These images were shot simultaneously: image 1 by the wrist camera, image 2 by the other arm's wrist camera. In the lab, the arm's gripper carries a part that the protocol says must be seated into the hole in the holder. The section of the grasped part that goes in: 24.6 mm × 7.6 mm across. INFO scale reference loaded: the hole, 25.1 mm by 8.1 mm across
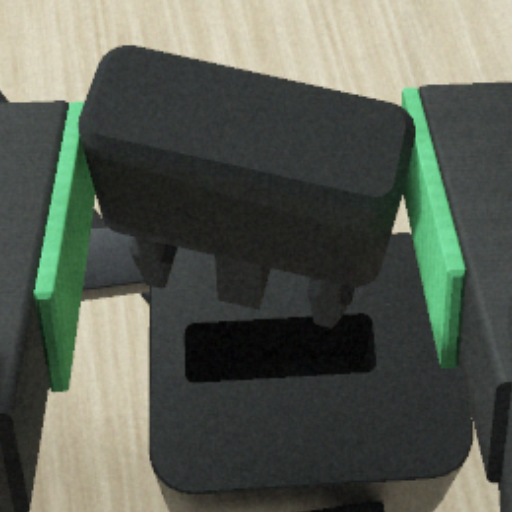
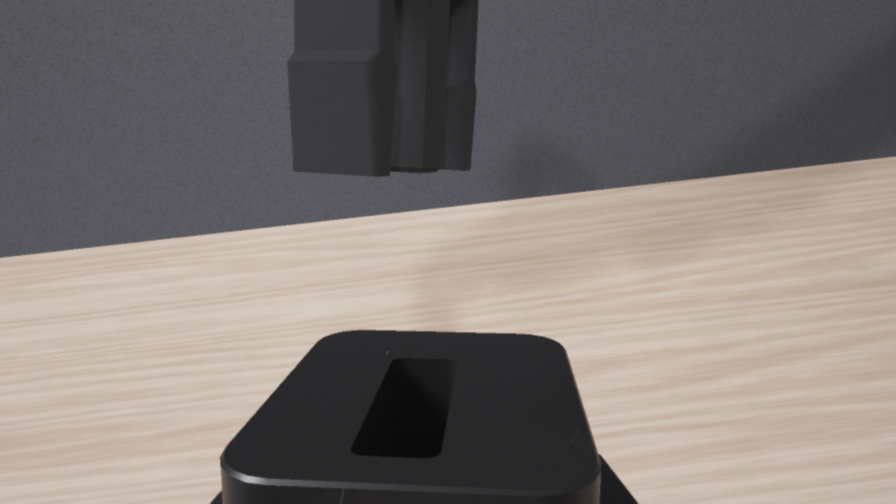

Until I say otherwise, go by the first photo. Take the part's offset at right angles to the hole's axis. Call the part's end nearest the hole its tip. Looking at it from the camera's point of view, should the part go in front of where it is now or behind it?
front

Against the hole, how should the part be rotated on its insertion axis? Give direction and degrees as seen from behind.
Anticlockwise 16°

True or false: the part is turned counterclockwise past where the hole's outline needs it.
False

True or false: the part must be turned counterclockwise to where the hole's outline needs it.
True

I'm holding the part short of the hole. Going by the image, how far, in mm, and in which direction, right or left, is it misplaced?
4 mm, left

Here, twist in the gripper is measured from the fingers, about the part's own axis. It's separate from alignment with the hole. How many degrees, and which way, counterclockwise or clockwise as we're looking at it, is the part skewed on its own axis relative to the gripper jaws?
16 degrees clockwise

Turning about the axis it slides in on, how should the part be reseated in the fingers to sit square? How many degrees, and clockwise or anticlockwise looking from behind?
16 degrees anticlockwise

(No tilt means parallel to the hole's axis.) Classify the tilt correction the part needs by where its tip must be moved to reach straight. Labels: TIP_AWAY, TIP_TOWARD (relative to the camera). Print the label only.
TIP_TOWARD

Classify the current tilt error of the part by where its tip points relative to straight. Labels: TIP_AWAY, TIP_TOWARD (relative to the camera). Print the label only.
TIP_AWAY

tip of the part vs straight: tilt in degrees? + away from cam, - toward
+2°
